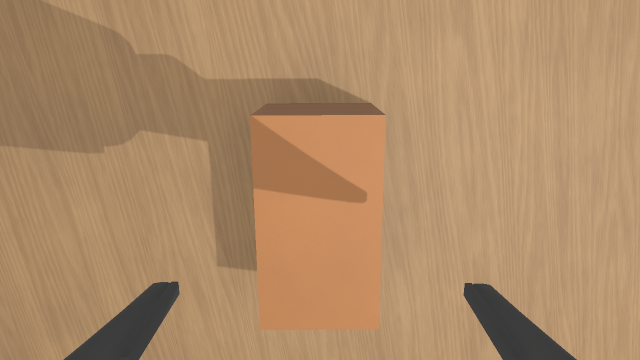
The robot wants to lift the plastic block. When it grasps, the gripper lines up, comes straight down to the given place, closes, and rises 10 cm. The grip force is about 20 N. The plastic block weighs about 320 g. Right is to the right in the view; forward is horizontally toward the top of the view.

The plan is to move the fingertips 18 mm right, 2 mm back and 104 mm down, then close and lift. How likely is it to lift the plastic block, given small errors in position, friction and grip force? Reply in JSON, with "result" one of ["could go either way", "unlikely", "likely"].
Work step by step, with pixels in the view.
Open fingertips: (272, 196) and (436, 197)
Their height above the table: 17 mm
Way in: a finger hits the plastic block at (262, 226).
Answer: {"result": "unlikely"}

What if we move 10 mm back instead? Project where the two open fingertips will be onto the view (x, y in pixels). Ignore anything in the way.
(182, 314) and (461, 316)

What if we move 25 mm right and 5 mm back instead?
(258, 301) and (540, 302)

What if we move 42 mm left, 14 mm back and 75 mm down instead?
(145, 237) and (327, 237)

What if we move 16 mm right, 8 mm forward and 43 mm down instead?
(250, 218) and (471, 218)
